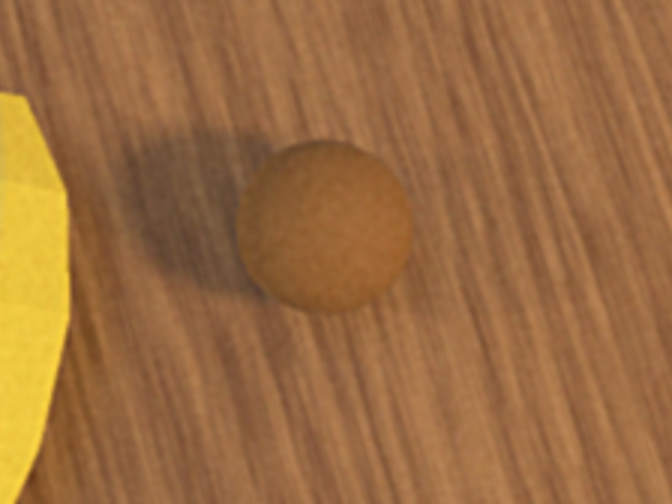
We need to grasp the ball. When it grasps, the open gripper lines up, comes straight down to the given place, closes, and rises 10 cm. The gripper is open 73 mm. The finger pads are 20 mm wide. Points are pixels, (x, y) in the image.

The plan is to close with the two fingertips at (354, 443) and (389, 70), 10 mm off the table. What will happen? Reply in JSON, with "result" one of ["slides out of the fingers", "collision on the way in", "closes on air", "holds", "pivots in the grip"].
{"result": "holds"}
